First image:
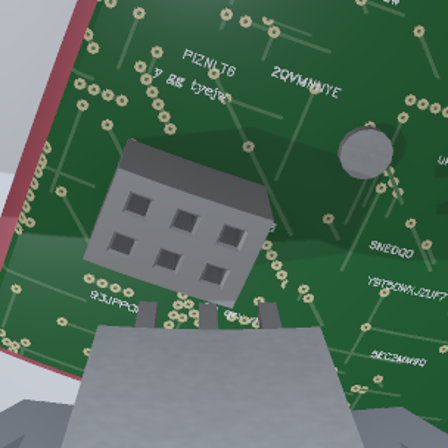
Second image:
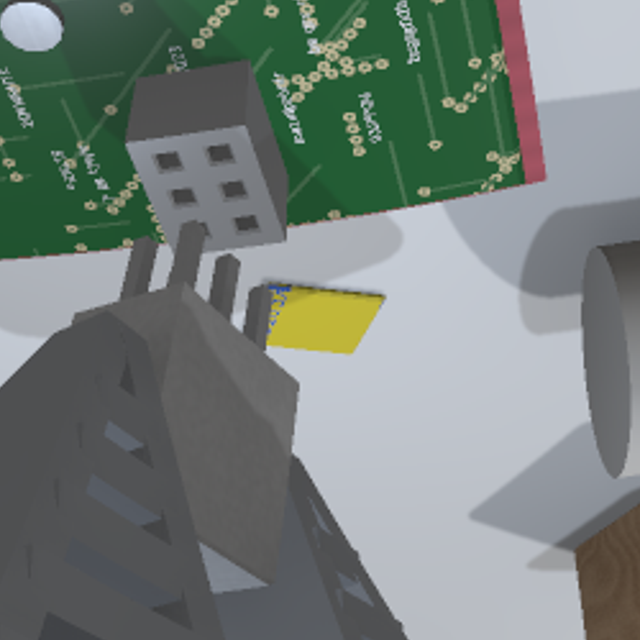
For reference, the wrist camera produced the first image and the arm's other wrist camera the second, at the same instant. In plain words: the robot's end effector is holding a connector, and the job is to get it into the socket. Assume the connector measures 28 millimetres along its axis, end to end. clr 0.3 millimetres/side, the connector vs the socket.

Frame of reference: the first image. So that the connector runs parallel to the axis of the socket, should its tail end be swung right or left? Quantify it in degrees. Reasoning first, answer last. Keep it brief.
Tip at [207, 334]
10 mm back along its center line: [208, 395]
If it were straight, that would be at [208, 404]
The difference has a component of 0.4 px left
At about 13.52 px/mm, that's 0.4 / 13.52 = 0.0 mm
Its tail end leans asin(0.0 / 10) = 0° that way
Answer: 0°

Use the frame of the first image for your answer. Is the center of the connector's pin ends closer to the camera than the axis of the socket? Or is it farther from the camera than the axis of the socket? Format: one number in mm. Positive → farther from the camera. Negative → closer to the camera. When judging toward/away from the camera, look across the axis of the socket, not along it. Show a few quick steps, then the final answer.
The first image: tip at [207, 334], socket at [176, 242]
The second image: tip at [204, 267], socket at [207, 194]
Let g be the gap along the axis, d the offset away from the first image's camera, and s the offset to the right in the first image
s ≈ 3.1 mm
In the first image it looks 8.4 mm out along the axis: 0.46 g + 0.89 d - 0.04 s = 8.4
In the second image it looks 6.5 mm out along the axis: 0.72 g - 0.43 d - 0.55 s = 6.5
Solving: g = 13.1 mm, d = 2.8 mm
Answer: 2.8

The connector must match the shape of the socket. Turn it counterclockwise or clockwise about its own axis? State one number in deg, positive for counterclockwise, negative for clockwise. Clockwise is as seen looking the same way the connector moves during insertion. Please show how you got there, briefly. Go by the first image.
Across its tip, its midline runs from [140, 332] to [274, 333]
Matched to the socket, that would run from [143, 313] to [269, 352]
So it's rolled about 20° counterclockwise
Answer: -20

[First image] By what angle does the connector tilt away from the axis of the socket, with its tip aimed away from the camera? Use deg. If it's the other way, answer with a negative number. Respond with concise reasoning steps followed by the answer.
Tip at [207, 334]
10 mm back along its center line: [208, 395]
If it were straight, that would be at [208, 404]
The difference has a component of 8.5 px closer to the camera
At about 9.33 px/mm, that's 8.5 / 9.33 = 0.9 mm
Its tail end leans asin(0.9 / 10) = 5° that way, so its tip points farther from the camera
Answer: 5

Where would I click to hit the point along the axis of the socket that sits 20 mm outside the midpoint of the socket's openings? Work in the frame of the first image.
[169, 353]

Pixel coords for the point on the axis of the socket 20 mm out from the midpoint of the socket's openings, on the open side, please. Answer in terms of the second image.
[191, 357]

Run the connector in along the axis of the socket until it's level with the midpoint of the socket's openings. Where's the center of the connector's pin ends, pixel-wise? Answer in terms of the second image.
[214, 165]

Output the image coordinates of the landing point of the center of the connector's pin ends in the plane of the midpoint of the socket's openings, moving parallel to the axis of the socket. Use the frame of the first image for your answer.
[206, 266]

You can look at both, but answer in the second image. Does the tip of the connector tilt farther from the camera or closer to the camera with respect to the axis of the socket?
Closer

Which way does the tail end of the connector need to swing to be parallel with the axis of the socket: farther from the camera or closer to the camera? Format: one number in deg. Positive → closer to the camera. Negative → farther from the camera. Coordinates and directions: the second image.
3
